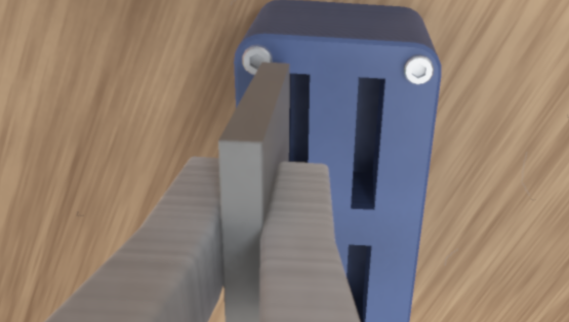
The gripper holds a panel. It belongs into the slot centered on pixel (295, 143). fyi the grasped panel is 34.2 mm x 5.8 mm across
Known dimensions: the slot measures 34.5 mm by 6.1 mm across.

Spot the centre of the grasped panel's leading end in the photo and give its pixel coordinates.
[275, 140]
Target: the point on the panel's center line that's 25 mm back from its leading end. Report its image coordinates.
[263, 184]
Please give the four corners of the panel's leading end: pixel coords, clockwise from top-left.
[262, 61], [289, 63], [288, 210], [263, 209]
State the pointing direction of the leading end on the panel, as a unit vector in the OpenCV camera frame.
[-0.05, -0.39, 0.92]
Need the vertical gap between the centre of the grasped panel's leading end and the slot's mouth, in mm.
8.6
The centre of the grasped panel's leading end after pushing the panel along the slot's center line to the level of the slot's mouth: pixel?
[280, 124]
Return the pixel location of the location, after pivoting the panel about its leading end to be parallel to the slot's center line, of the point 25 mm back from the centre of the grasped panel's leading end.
[259, 196]
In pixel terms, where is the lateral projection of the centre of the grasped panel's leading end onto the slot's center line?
[292, 159]
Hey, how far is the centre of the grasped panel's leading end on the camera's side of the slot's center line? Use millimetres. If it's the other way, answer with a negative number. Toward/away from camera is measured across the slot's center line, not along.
3.8
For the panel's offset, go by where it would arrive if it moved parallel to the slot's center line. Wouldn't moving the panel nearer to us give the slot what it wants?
No
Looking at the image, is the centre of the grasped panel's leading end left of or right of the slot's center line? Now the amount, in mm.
4.6 mm left
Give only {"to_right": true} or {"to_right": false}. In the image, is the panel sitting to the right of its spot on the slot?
{"to_right": false}
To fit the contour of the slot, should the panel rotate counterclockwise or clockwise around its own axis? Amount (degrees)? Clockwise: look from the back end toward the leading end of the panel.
0.0 degrees
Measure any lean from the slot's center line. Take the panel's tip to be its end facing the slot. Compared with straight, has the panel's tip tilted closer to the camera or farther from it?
Farther from the camera.
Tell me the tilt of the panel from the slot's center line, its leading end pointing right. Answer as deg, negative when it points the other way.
-0.1
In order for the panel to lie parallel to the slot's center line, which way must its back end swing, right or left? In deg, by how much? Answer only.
0.1 degrees left
